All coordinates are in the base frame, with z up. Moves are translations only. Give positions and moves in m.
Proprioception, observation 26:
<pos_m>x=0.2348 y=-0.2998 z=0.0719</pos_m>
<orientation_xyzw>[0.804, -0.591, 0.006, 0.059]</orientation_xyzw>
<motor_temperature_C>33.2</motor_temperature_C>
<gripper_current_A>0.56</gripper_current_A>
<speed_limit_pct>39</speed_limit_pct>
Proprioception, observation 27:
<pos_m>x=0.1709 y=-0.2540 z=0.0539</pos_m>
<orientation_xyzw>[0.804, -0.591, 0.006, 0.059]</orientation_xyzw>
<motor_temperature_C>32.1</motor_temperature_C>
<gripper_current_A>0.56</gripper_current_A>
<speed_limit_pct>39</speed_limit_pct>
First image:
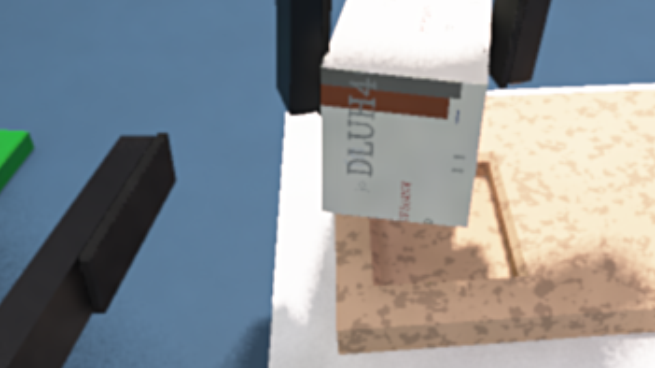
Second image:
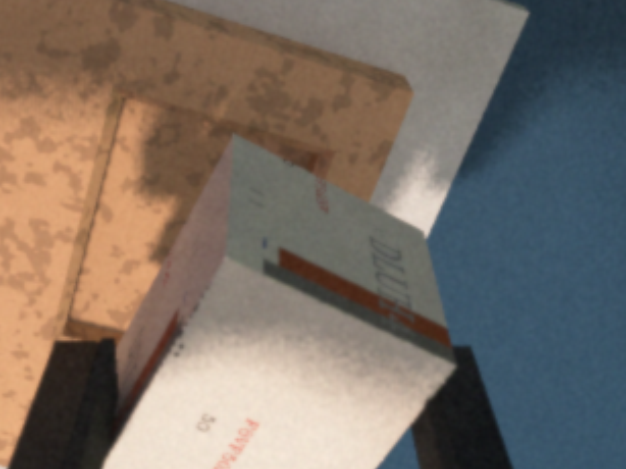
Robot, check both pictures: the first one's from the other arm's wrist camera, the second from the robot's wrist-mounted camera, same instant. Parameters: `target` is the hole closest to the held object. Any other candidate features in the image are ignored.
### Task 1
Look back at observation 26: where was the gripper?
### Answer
x=0.2348 y=-0.2998 z=0.0719

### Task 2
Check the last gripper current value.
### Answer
0.56 A

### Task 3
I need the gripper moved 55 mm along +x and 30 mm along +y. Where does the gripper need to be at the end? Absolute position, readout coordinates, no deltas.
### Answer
x=0.2259 y=-0.2240 z=0.0539
